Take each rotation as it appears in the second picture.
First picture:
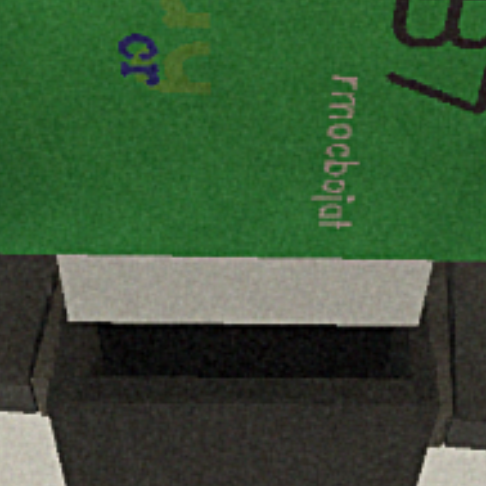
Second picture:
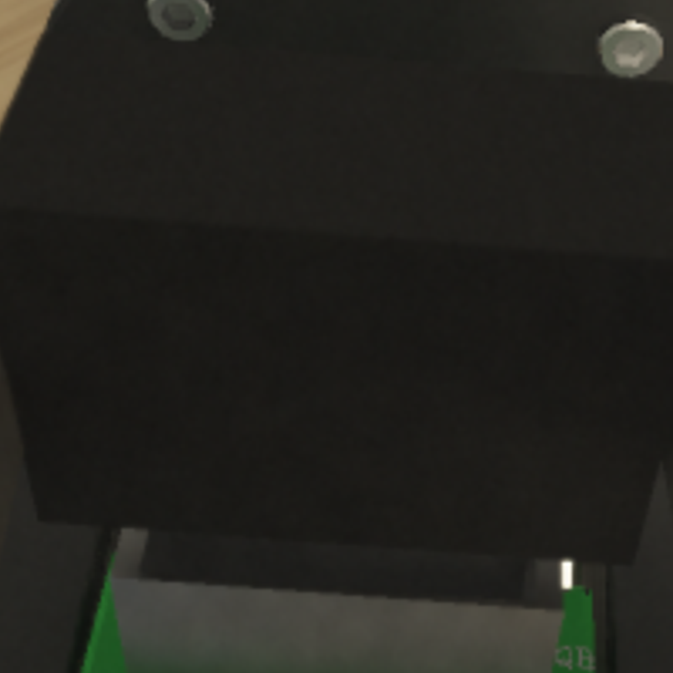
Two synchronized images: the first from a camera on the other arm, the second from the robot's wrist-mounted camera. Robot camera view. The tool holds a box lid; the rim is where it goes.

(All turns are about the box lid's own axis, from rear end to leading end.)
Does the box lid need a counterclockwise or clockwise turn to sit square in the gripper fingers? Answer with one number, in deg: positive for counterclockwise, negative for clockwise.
4.6

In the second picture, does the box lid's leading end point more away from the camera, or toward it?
Away
